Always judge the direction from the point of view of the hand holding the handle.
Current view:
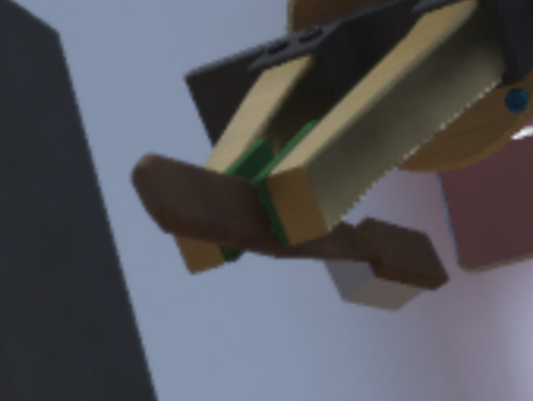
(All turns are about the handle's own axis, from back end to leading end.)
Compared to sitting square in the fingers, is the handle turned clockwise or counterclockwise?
clockwise
